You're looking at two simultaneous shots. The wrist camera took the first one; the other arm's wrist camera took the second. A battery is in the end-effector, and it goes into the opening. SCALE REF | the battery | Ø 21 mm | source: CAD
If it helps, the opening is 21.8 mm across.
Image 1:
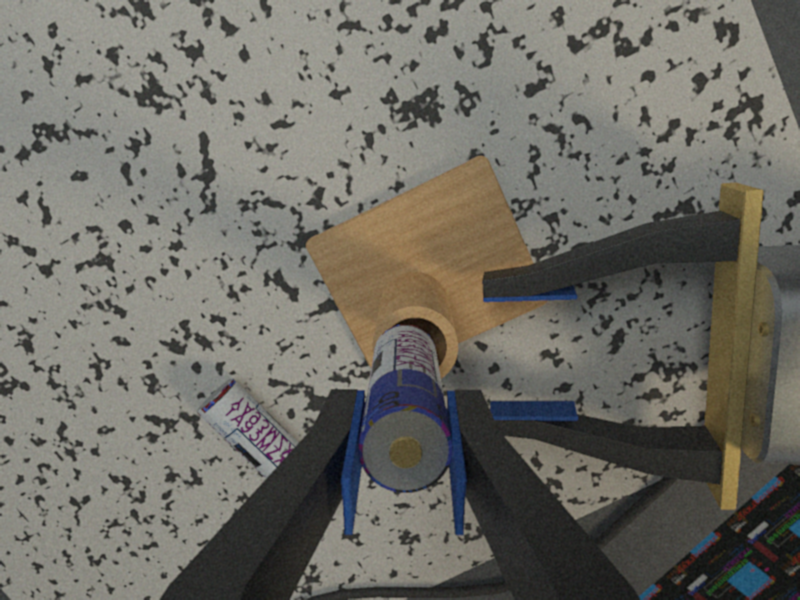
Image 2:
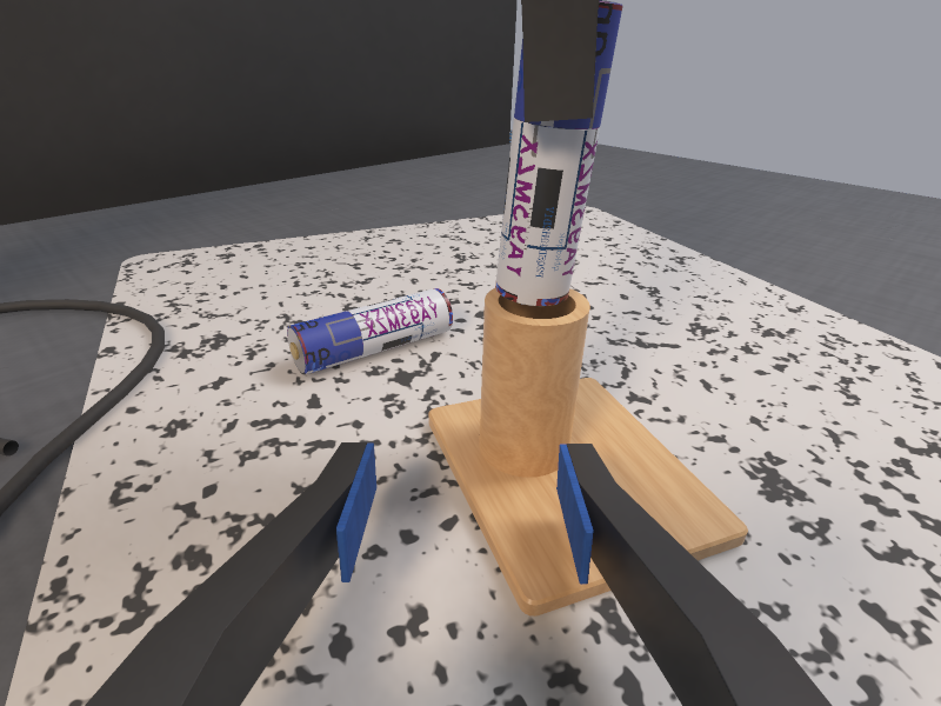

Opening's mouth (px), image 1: [415, 347]
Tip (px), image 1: [404, 353]
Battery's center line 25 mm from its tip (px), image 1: [405, 379]
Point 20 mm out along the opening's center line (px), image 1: [415, 370]
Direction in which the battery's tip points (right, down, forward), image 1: [-0.01, -0.21, 0.98]
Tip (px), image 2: [531, 290]
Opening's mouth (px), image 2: [536, 301]
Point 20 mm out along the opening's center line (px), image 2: [543, 232]
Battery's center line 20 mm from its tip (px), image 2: [541, 222]
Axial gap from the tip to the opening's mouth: 2 mm
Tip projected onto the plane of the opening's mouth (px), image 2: [531, 296]
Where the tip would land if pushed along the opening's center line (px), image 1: [405, 351]
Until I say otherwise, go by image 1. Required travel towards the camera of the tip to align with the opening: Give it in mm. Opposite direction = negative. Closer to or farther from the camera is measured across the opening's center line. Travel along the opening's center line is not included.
2
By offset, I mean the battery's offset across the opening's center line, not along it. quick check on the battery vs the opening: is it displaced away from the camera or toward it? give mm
away from the camera, 2 mm
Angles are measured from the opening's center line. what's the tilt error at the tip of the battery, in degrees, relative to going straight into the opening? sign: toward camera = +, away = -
-3.3°
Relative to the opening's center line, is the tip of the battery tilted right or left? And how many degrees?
0.9 degrees left
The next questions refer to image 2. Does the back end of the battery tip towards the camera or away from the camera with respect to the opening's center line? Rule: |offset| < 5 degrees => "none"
none
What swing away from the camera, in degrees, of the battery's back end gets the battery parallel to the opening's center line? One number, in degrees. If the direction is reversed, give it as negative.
0.7
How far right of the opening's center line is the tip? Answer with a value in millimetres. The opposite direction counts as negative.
-2
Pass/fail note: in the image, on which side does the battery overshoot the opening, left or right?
Left
